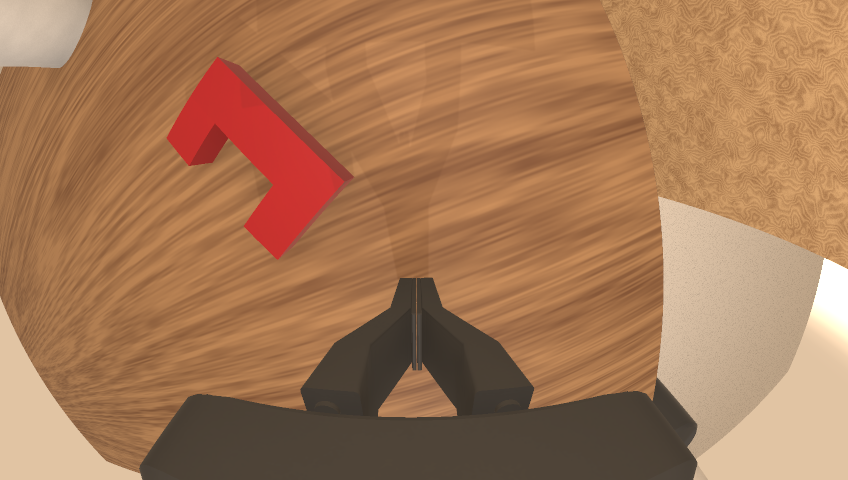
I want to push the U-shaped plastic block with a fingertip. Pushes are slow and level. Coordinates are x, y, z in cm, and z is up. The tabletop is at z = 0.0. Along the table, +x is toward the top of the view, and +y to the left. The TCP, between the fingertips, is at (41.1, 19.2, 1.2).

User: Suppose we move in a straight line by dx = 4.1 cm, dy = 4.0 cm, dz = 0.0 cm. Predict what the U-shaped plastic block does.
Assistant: It slides along with almost no turn.

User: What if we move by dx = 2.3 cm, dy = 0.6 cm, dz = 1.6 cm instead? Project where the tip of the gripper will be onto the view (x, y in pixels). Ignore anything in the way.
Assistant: (396, 267)

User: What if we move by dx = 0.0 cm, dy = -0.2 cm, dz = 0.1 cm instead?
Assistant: (421, 305)
